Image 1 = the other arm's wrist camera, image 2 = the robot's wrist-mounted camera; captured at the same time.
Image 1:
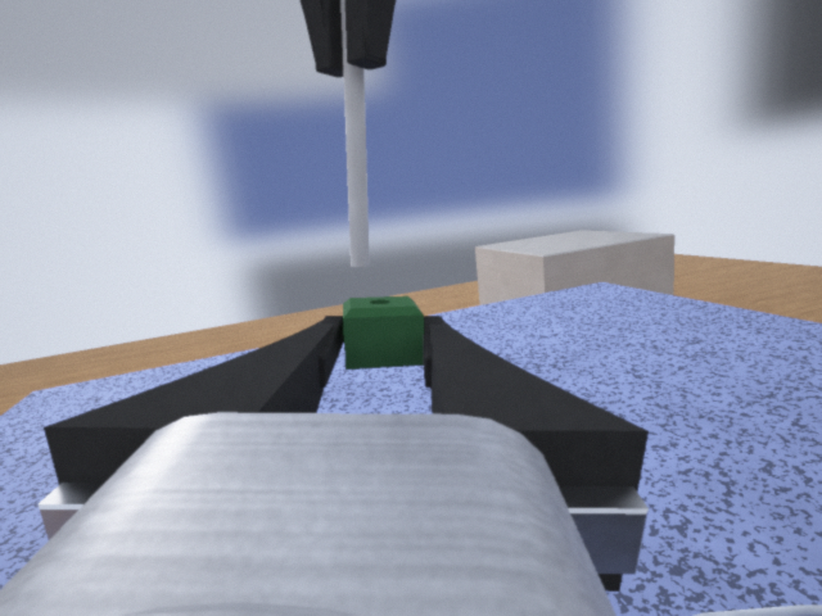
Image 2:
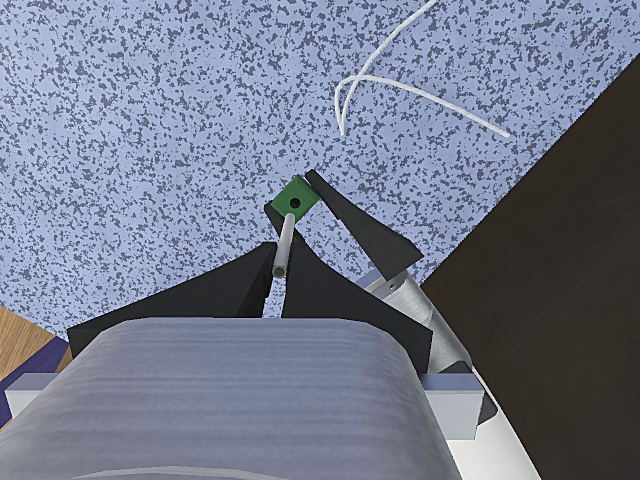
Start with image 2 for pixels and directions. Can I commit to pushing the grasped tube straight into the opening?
No. Shift the grasped tube 2.6 mm right and 6.4 mm up in the image. Then push it straight in.
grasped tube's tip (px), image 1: (360, 265)
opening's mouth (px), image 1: (380, 302)
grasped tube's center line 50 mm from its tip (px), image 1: (354, 98)
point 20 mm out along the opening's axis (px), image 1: (378, 242)
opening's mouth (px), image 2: (295, 203)
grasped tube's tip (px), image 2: (290, 217)
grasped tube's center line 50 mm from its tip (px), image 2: (285, 243)
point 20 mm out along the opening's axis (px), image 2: (293, 210)
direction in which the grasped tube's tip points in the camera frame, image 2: [-0.03, -0.31, 0.95]
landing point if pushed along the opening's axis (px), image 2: (291, 212)
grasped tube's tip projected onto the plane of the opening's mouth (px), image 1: (361, 304)
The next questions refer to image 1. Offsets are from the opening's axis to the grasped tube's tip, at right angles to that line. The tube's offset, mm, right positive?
-6.2 mm
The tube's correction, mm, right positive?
6.2 mm
